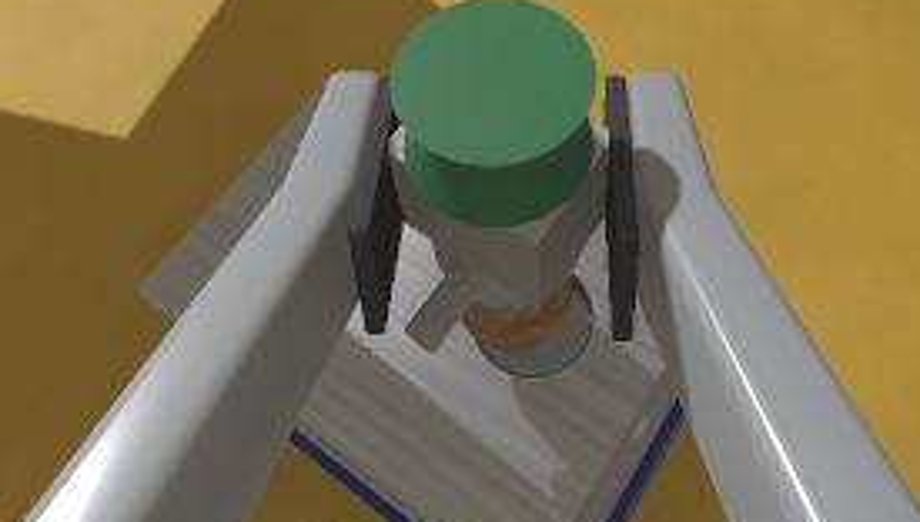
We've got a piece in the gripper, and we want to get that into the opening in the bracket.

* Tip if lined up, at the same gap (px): [526, 297]
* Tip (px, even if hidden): [513, 302]

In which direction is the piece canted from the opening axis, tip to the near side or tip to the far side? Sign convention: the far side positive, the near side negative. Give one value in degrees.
1
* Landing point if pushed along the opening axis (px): [518, 321]
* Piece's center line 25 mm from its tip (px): [505, 222]

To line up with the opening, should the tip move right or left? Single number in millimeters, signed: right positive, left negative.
2.2

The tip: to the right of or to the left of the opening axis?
Left
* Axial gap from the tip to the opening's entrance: 7.1 mm

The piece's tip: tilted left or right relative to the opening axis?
Left
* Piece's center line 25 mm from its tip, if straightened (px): [488, 222]
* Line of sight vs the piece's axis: 24°
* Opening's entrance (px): [532, 316]
